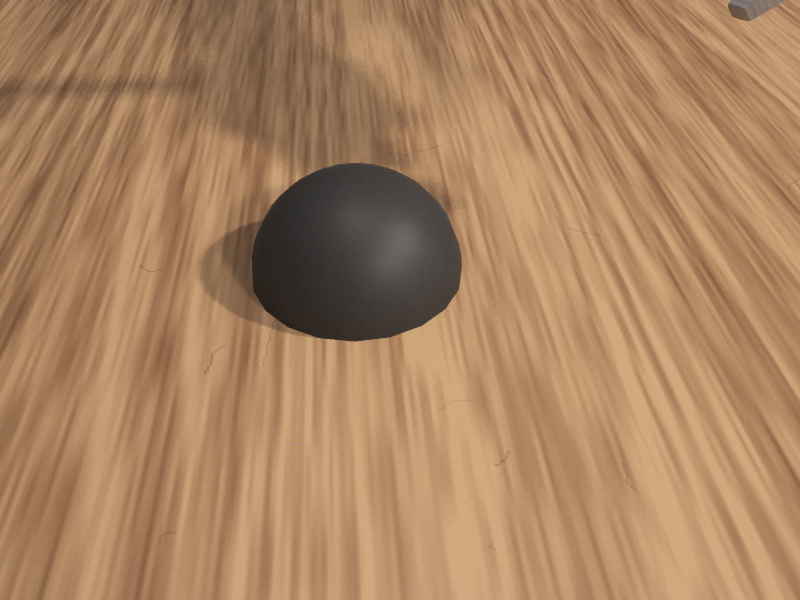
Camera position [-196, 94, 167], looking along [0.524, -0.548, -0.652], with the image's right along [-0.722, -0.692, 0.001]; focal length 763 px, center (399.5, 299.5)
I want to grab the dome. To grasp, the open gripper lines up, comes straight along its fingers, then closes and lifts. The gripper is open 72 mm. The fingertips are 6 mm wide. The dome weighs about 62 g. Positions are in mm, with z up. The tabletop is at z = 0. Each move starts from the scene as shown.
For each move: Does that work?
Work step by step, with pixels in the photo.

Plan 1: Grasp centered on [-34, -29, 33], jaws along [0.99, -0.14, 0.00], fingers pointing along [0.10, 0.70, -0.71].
Open fingertips: [242, 160] and [367, 261]
Their height above the table: 33 mm
Way in: clear.
The fingers overlap it by 6 mm from their tips.
They meet a corner or a slope.
That's too steep for friction to hold.
Answer: No

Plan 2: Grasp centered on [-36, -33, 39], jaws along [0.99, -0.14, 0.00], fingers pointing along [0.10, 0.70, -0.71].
Open fingertips: [254, 141] and [383, 240]
Their height above the table: 39 mm
Way in: clear.
Between the pads: nothing. They close 2 mm to the side of it.
Answer: No
